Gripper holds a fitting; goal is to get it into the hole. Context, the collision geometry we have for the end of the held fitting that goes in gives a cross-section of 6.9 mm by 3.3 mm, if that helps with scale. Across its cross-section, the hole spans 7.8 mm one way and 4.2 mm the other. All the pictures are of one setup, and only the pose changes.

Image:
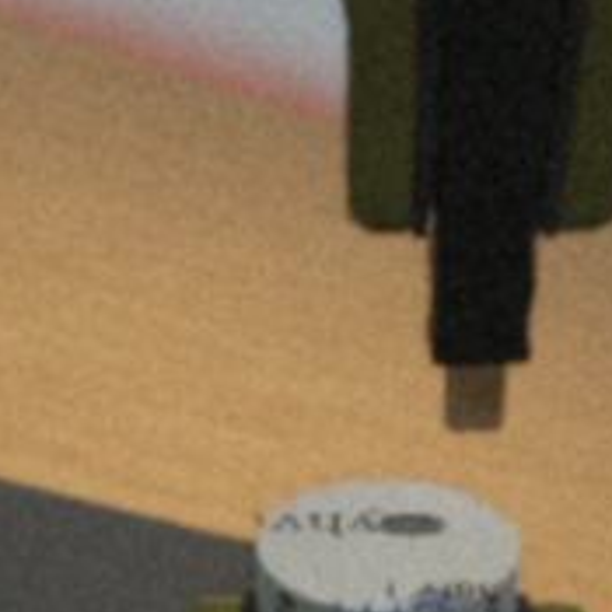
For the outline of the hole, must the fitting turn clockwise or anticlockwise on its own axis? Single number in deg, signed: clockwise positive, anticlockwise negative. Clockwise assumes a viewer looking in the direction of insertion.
3
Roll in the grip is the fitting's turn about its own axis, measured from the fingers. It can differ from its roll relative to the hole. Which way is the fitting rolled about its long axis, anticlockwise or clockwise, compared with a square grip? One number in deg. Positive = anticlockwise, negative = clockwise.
0
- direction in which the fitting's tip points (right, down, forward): [0.02, 0.75, 0.66]

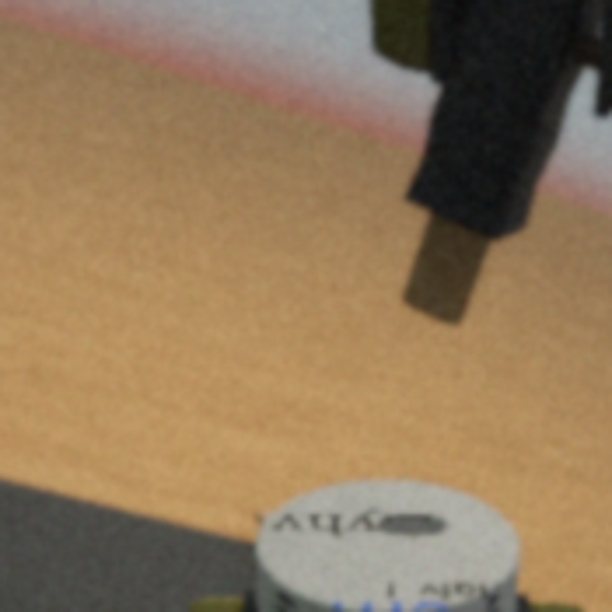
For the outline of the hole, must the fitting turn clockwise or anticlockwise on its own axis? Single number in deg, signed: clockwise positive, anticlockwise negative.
-26
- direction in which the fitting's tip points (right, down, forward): [-0.29, 0.79, 0.54]

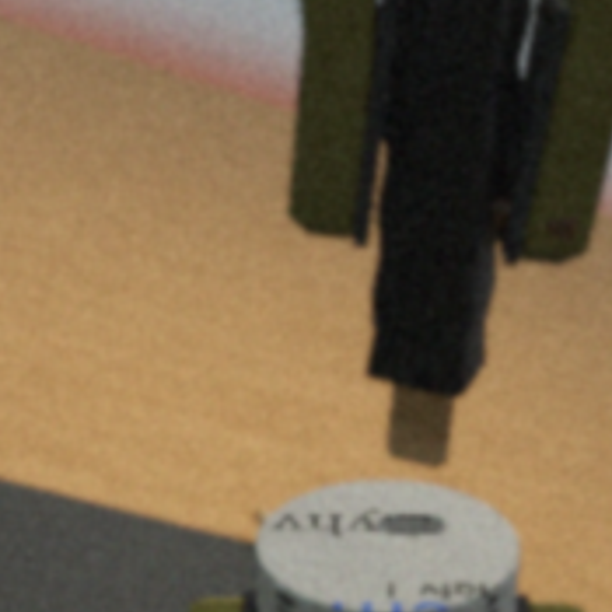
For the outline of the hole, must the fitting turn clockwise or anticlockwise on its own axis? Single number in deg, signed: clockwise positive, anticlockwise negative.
-20
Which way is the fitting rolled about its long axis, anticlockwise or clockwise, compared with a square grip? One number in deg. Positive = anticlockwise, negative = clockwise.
-20
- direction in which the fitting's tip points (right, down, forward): [-0.06, 0.79, 0.61]

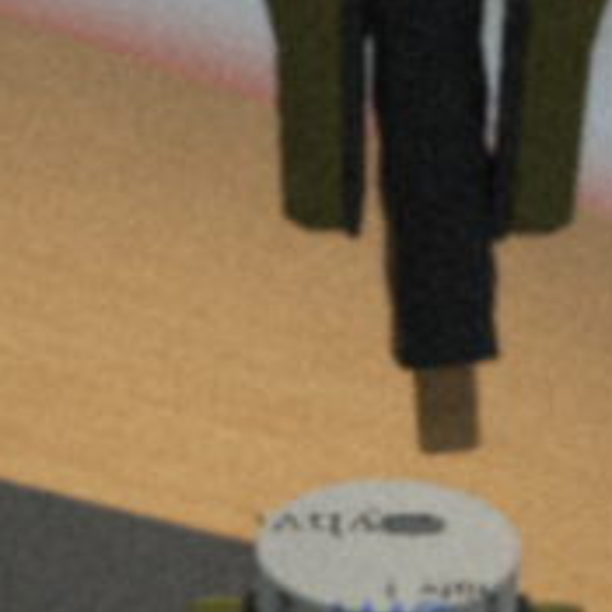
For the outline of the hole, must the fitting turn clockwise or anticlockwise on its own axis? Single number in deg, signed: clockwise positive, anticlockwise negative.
8
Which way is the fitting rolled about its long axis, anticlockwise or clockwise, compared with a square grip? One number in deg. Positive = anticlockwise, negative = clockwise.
11
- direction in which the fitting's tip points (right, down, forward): [0.09, 0.89, 0.44]

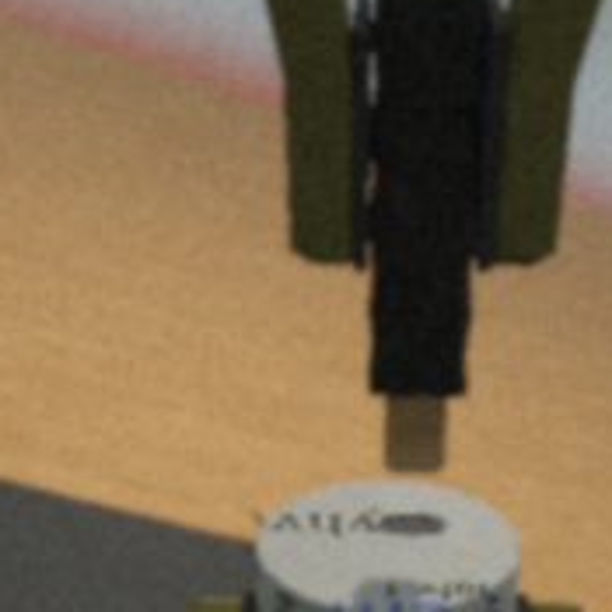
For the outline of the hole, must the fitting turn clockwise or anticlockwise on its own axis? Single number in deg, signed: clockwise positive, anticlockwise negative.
0
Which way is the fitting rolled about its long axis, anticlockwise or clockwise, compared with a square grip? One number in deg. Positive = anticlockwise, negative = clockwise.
0
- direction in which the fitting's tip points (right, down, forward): [0.00, 0.84, 0.54]

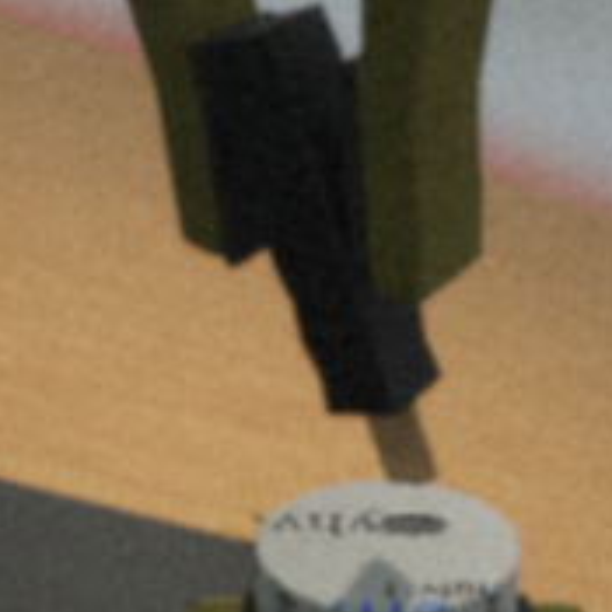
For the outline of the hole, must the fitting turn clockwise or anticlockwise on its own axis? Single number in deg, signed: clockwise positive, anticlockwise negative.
-37
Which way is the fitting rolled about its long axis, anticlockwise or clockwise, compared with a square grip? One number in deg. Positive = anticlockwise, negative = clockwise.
-1
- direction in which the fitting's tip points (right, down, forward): [0.31, 0.81, 0.50]

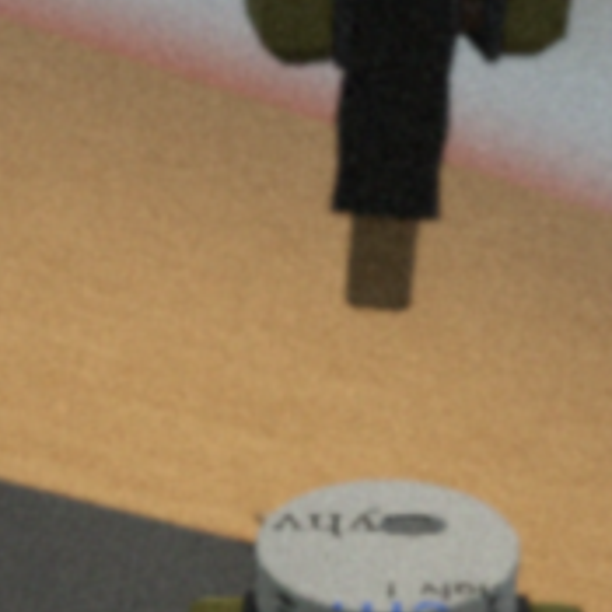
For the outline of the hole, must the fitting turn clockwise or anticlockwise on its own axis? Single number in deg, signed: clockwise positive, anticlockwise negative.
-2
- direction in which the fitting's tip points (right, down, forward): [-0.07, 0.82, 0.57]

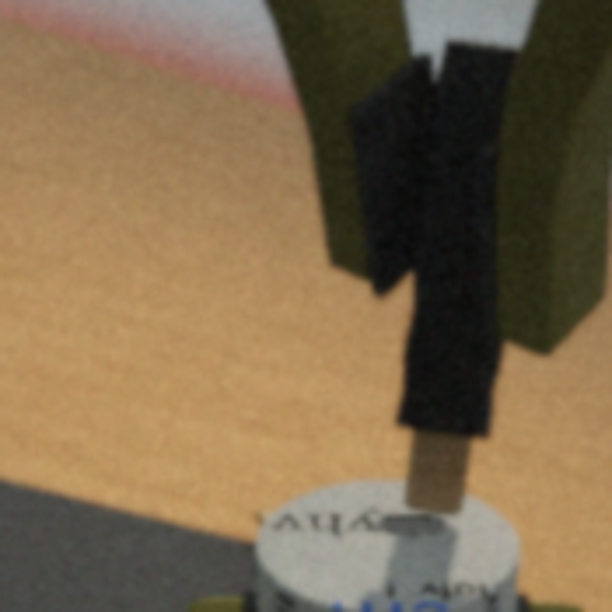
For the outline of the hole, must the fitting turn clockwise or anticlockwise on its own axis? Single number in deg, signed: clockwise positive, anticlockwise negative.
-8
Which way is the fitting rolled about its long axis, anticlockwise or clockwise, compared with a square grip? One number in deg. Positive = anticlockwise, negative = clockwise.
28
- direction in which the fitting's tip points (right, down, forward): [-0.10, 0.89, 0.44]
